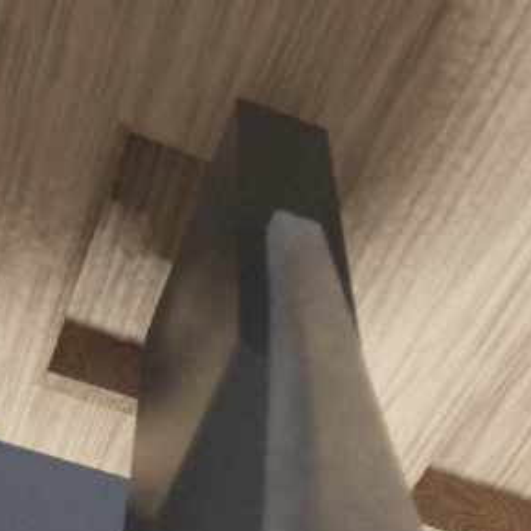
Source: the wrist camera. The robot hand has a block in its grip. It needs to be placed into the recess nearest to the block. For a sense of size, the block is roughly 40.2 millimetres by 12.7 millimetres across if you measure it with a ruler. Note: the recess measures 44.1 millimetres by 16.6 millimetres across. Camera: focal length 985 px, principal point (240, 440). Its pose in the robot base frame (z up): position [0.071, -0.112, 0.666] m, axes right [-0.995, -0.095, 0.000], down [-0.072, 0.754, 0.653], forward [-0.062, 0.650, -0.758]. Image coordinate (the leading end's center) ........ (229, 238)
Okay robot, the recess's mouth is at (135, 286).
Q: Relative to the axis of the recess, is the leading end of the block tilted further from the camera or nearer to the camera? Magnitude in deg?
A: Nearer, 1°
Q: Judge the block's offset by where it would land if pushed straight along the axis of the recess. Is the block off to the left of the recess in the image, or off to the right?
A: It's off to the right.
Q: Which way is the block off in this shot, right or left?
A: It's off to the right.
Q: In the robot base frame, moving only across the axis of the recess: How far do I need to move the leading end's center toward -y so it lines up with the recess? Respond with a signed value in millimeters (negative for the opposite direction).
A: -10.4
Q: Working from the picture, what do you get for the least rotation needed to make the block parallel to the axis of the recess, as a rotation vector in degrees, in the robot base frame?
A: [1, 0, 0]
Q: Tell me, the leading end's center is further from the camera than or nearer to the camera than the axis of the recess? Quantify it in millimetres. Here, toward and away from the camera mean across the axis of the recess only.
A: Nearer, 10.7 mm
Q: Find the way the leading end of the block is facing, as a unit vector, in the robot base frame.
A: [0.01, -0.02, -1.00]
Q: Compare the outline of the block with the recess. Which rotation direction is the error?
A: Counterclockwise
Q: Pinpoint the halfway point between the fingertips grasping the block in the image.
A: (223, 373)
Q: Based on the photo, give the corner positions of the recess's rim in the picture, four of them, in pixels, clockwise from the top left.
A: (128, 137), (242, 180), (141, 408), (44, 378)
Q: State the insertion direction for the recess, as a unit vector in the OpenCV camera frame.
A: [0.00, -0.65, 0.76]
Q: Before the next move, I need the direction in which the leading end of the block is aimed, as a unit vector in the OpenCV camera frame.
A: [0.00, -0.67, 0.74]
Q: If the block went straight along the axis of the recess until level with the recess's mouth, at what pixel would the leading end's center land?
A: (229, 232)
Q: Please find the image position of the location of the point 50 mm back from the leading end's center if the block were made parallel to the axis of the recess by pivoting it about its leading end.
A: (224, 474)
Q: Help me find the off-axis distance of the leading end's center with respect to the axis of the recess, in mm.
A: 16.8 mm
